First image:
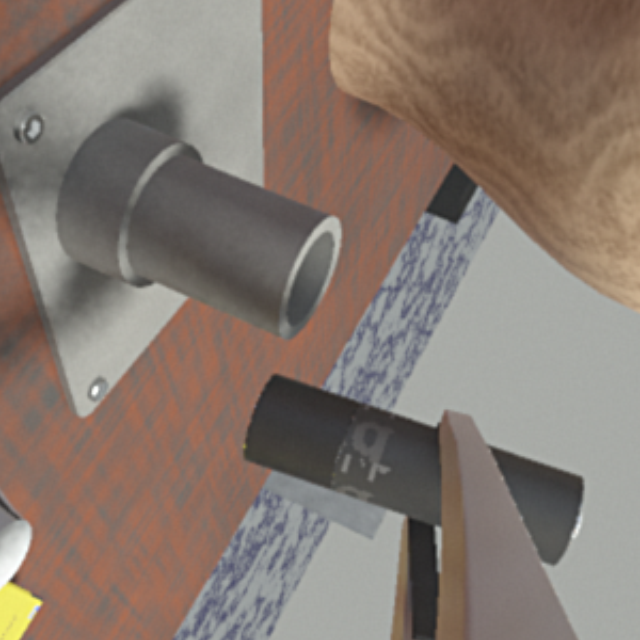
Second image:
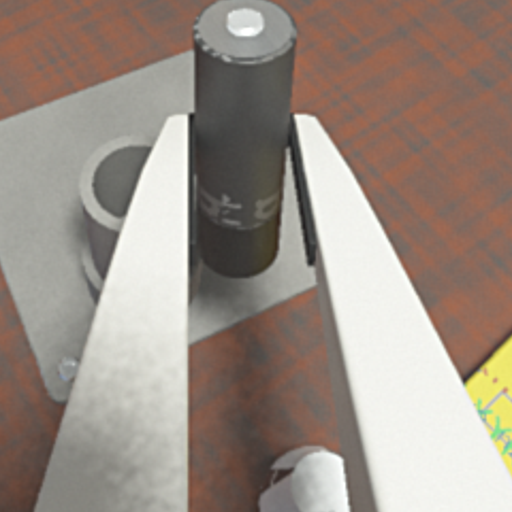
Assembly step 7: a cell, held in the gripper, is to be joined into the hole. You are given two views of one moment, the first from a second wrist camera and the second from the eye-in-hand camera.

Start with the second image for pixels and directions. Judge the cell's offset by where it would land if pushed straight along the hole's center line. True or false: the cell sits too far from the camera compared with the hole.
False
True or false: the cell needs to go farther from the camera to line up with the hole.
True
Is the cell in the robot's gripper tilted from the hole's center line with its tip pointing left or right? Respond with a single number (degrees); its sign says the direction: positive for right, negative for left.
1
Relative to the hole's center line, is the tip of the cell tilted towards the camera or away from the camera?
Towards
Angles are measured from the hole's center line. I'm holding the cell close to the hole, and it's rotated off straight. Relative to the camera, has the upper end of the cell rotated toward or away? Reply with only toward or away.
away
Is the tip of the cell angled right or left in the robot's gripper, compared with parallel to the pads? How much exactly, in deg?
Right, 1°
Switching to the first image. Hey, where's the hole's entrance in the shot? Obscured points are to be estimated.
(311, 279)
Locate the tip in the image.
(258, 416)
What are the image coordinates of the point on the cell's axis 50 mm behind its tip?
(569, 521)
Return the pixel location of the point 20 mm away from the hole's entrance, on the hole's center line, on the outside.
(426, 328)
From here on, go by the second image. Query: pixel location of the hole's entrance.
(135, 181)
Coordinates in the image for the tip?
(238, 245)
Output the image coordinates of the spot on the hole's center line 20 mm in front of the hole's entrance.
(130, 120)
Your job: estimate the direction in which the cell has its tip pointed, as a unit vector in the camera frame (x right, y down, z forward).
[0.02, 0.75, 0.66]
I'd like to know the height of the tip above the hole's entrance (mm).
2.2 mm
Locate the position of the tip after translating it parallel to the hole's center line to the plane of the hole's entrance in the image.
(237, 250)
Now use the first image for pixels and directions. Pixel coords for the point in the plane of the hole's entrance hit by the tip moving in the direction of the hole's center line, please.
(246, 410)
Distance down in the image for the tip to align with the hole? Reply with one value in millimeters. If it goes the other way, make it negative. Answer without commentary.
-22.9
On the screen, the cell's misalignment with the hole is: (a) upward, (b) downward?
(b) downward
